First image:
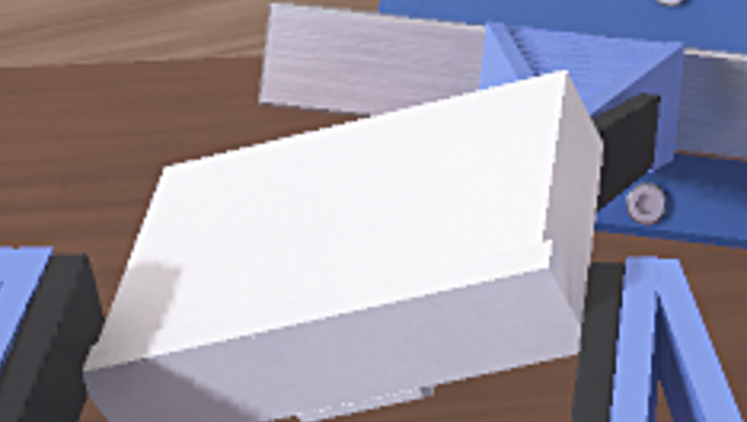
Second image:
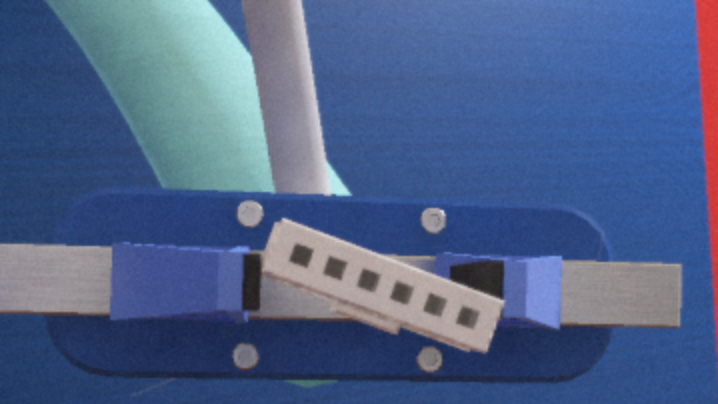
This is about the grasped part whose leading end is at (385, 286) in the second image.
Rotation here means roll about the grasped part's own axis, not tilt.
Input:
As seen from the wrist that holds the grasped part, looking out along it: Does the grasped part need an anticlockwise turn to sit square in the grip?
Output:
no

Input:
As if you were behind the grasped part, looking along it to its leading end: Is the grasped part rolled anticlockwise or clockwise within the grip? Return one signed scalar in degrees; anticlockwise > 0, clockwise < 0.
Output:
18.8

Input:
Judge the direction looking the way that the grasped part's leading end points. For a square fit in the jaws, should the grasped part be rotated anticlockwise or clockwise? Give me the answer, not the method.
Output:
clockwise

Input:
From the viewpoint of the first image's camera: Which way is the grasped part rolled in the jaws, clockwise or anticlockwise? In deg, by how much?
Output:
18.8° anticlockwise

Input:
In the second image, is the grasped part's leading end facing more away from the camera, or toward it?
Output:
toward
